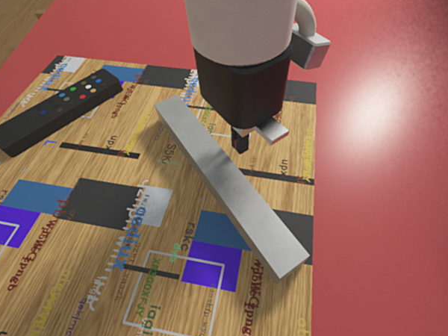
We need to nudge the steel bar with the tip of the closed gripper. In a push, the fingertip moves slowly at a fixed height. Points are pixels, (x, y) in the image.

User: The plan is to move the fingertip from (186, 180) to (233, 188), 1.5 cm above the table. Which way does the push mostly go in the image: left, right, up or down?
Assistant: right

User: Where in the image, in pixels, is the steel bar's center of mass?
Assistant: (218, 172)

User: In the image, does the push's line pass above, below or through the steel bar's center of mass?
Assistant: Below it

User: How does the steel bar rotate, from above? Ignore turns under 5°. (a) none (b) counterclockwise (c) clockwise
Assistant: b
